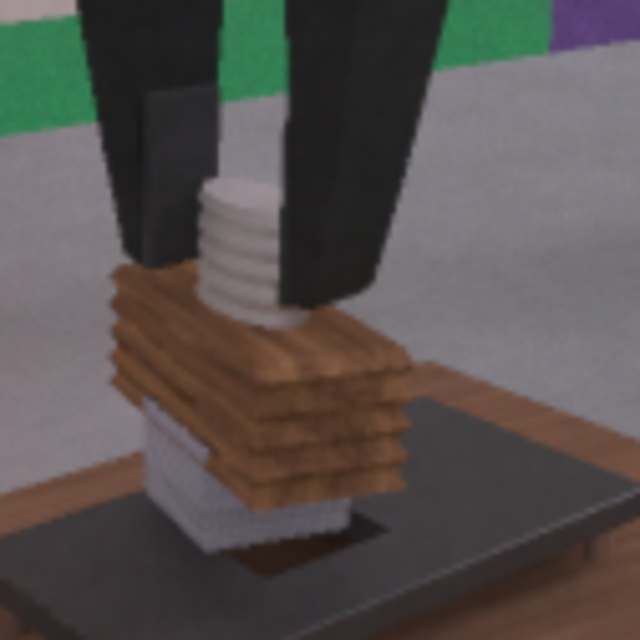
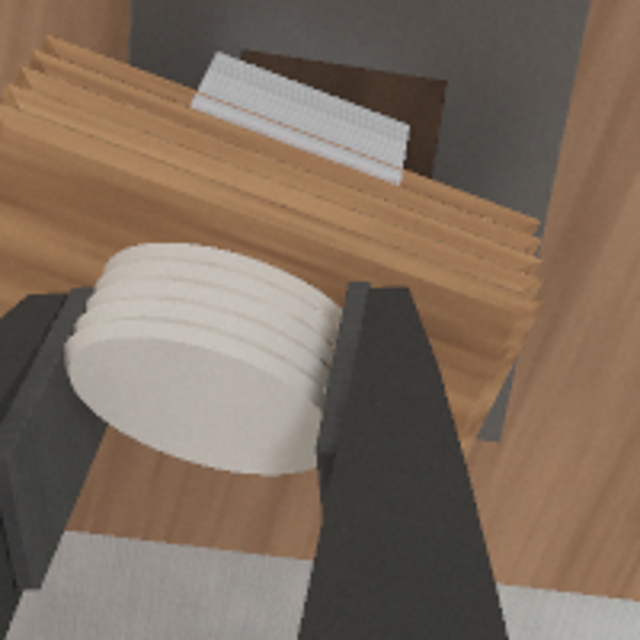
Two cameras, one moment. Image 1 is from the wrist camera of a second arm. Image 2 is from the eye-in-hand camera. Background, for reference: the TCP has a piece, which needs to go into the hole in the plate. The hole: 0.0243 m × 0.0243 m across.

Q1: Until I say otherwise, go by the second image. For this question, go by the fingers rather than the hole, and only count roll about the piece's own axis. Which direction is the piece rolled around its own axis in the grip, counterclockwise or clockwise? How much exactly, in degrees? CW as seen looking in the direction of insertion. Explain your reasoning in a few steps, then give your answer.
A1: Across its tip, its midline runs from (192, 135) to (370, 201)
Square in the fingers, that would run from (188, 170) to (376, 167)
So it's rolled about 24° clockwise
Answer: clockwise, 24°

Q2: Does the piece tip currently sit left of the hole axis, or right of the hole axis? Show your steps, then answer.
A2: Tip at (282, 169), hole at (334, 154)
Gap along the axis ≈ 1.0 mm
Pushed straight in, it lands at (283, 165)
Its miss has a component of 46.0 px left
Scale that way ≈ 8.33 px/mm
Offset = 46.0 / 8.33 = 5.5 mm
Answer: left

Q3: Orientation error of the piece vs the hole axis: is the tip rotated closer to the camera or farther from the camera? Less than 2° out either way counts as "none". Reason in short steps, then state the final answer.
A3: If it were straight, the piece would be seen about 30° from end-on
It's seen about 27° from end-on
Its rear end leans 30 - 27 = 3° closer to the camera, so its tip points farther from the camera
Answer: farther

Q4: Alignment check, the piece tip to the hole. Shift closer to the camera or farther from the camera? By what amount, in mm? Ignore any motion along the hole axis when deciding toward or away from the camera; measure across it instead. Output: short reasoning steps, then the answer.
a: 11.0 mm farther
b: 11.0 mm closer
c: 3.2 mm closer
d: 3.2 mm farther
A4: The second image: tip at (282, 169), hole at (334, 154)
The first image: tip at (243, 511), hole at (280, 526)
Let g be the gap along the axis, d the offset away from the second image's camera, and s the offset to the right in the second image
s ≈ -5.5 mm
In the second image it looks 3.1 mm out along the axis: 0.49 g + 0.87 d + 0.03 s = 3.1
In the first image it looks 2.2 mm out along the axis: 0.9 g - 0.23 d - 0.37 s = 2.2
Solving: g = 1.0 mm, d = 3.2 mm
Answer: c

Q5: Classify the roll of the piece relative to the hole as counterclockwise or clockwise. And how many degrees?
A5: clockwise, 14°

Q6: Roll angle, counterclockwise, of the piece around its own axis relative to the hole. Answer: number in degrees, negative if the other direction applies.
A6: -14
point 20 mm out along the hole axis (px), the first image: (278, 404)
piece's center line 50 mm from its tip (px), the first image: (254, 195)
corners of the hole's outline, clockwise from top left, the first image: (169, 522), (291, 479), (392, 530), (267, 578)
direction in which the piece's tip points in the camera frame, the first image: [-0.04, 0.96, 0.28]
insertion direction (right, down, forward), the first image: [0.01, 0.95, 0.32]
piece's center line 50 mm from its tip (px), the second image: (203, 407)
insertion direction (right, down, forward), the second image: [-0.01, -0.48, 0.88]
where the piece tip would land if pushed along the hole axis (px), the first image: (243, 517)
